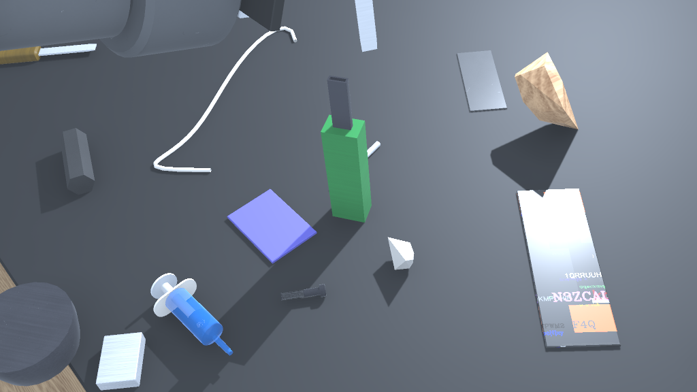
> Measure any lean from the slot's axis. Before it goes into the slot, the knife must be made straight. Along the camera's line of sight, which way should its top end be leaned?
Away from the camera
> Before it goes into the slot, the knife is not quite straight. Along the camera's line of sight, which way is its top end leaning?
Toward the camera
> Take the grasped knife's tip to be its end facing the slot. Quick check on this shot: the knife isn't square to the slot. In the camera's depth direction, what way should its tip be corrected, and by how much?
Toward the camera, 3°
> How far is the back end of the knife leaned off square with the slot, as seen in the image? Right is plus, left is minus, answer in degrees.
-3°
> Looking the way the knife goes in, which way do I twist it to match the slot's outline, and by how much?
Clockwise, 27°
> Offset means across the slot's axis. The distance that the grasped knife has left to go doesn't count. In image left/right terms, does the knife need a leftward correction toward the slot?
Yes
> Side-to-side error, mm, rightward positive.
23 mm
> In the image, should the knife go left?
Yes
